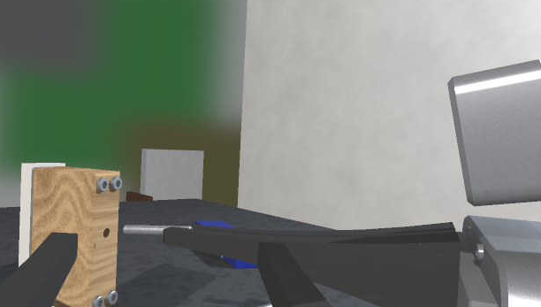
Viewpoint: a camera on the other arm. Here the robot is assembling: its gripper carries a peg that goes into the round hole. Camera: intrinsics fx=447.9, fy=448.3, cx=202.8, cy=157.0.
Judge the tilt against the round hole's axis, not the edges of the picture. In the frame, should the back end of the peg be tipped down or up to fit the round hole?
down
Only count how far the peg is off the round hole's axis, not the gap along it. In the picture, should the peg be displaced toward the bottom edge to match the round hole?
Yes
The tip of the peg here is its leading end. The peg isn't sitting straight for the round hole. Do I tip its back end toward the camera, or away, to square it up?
Toward
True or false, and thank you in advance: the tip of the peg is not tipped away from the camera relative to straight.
True
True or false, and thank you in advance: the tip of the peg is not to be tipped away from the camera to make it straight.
False
